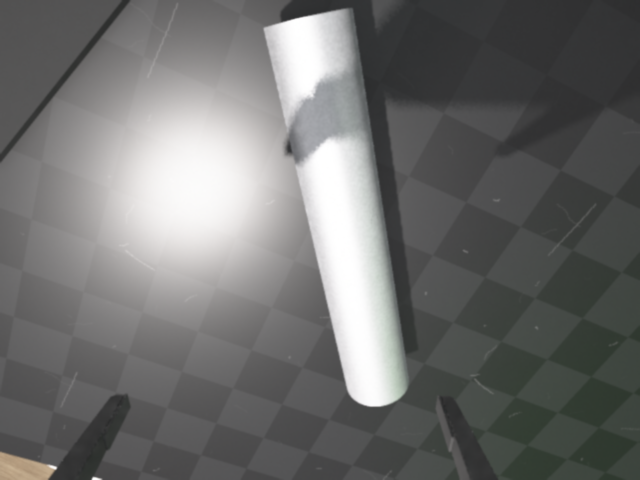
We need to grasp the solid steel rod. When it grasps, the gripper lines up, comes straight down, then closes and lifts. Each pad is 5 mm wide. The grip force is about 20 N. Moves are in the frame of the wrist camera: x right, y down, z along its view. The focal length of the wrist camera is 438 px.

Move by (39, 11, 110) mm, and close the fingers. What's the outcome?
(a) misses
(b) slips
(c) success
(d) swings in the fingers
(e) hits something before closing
b

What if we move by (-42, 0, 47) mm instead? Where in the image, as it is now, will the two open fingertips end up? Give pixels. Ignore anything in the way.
(75, 357) and (299, 358)

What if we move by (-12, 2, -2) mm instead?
(84, 408) and (396, 409)
